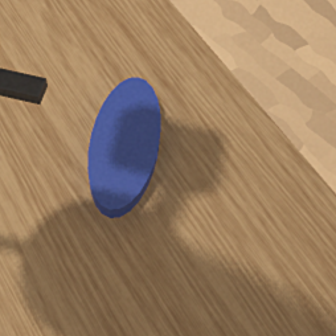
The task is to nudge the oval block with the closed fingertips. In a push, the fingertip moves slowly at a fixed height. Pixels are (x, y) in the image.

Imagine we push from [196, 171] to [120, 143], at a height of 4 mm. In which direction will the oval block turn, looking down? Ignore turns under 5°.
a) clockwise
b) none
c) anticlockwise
b
